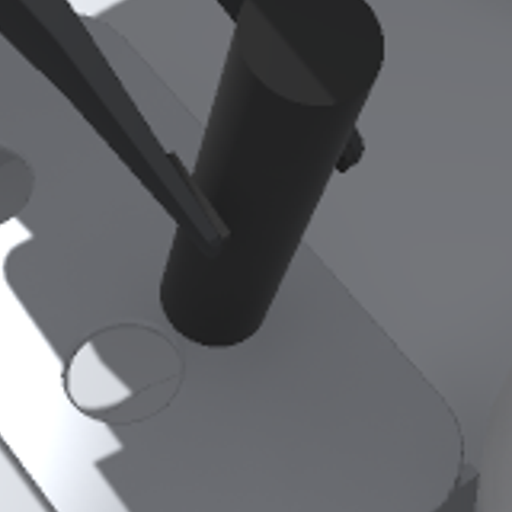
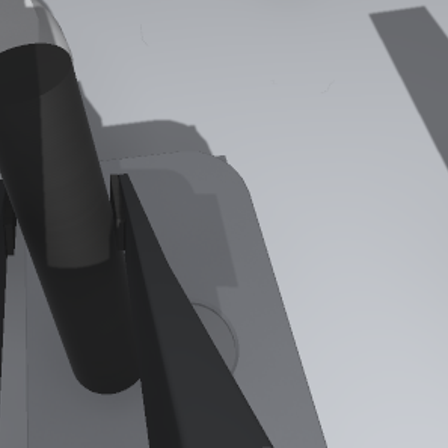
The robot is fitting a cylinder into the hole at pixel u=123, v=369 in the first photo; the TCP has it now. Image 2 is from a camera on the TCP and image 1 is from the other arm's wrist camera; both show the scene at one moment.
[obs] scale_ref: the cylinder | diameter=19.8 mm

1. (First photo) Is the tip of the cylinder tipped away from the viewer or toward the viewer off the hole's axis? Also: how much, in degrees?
12° away
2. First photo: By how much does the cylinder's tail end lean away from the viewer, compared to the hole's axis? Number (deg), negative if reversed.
-12
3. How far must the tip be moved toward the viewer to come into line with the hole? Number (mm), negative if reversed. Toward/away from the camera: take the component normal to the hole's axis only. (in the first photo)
9
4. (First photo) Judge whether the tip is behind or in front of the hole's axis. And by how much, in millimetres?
9 mm behind
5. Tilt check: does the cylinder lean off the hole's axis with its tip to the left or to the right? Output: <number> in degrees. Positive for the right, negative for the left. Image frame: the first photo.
-12
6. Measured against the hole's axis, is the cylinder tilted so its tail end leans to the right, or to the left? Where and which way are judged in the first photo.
right
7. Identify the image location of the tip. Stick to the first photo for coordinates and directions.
(214,296)
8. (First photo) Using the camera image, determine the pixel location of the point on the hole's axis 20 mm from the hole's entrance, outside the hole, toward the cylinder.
(106,309)
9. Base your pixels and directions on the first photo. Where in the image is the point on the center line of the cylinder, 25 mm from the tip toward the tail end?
(236,236)
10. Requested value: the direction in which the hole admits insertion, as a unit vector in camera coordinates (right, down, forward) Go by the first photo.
[0.01, 0.42, 0.91]
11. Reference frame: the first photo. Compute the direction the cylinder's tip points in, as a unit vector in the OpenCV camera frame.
[-0.23, 0.27, 0.93]
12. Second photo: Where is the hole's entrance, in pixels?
(193,343)
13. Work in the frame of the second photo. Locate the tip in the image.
(109,353)
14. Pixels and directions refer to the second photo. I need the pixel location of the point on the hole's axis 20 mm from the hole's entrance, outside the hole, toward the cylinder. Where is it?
(195,311)
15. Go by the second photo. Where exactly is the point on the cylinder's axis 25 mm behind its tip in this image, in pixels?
(88,285)
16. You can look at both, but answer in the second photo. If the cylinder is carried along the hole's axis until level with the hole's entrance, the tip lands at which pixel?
(110,358)
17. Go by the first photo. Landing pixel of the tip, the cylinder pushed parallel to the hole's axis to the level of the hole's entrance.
(215,305)
